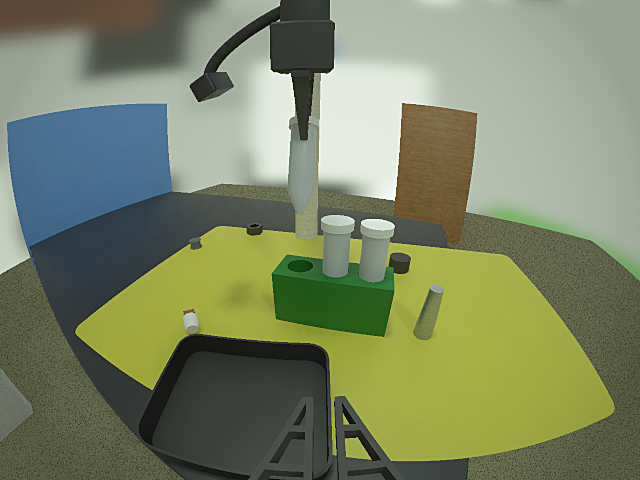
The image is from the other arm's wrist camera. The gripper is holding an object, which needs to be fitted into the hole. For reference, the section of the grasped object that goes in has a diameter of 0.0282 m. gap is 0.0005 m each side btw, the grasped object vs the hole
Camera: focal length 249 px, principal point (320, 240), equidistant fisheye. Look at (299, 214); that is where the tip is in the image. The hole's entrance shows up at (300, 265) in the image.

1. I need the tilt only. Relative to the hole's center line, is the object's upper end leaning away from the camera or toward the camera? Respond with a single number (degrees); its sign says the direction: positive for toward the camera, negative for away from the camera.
-19
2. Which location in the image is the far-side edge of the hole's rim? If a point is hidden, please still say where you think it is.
(300, 259)
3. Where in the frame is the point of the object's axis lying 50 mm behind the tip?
(301, 168)
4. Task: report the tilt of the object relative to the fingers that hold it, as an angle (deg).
34 degrees
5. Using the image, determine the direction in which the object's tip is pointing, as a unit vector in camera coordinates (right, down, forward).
[-0.04, 1.00, 0.06]
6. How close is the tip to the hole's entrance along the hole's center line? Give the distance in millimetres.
59.1 mm
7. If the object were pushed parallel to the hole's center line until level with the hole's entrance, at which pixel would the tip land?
(300, 263)
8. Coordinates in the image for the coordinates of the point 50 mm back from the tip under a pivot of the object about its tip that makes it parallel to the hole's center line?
(299, 167)
